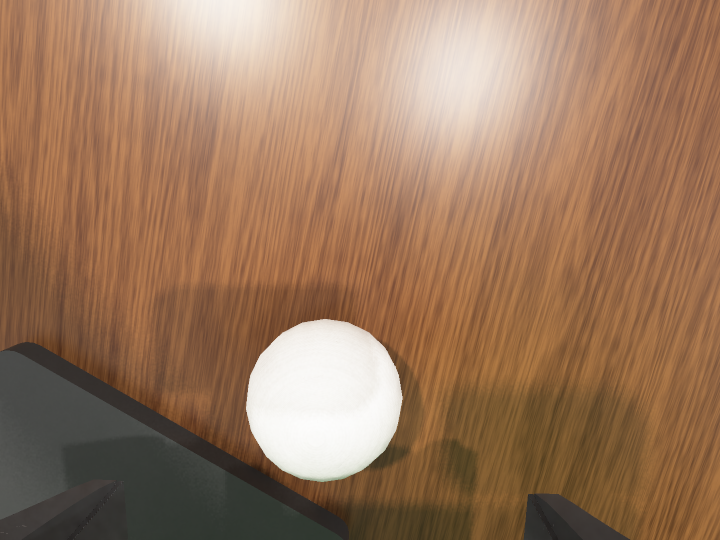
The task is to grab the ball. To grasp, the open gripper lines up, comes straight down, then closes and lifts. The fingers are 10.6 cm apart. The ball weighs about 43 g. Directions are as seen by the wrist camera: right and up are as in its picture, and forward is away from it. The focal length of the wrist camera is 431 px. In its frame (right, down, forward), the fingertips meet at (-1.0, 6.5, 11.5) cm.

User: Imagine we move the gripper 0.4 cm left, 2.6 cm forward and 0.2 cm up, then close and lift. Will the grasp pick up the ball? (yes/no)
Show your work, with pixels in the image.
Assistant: Open fingertips: (156, 458) and (479, 468)
Their height above the table: 3.4 cm
Way in: clear.
The fingers overlap it by 1.5 cm from their tips.
They meet a corner or a slope.
That's too steep for friction to hold.
Answer: no

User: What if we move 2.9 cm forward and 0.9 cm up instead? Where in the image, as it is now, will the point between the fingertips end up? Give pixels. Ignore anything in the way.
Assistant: (331, 439)

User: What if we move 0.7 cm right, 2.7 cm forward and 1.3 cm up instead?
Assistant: (352, 429)

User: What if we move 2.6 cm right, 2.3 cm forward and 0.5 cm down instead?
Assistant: (410, 491)

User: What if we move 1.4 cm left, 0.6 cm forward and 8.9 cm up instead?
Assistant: (277, 185)

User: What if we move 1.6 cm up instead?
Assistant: (324, 454)

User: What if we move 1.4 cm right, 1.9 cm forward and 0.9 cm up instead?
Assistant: (375, 454)

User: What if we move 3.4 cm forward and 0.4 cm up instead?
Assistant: (332, 447)
